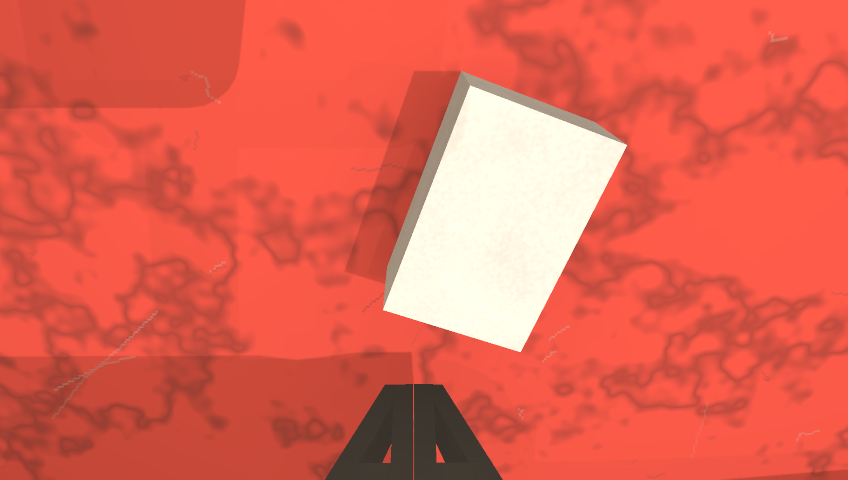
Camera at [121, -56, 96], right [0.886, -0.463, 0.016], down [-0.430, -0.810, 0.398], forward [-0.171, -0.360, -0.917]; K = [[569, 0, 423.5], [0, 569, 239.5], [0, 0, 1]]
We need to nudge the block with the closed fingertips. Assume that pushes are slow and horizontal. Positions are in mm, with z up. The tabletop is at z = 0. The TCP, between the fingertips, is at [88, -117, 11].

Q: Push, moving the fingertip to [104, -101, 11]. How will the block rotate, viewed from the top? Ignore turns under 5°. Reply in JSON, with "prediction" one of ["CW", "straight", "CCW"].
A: {"prediction": "straight"}
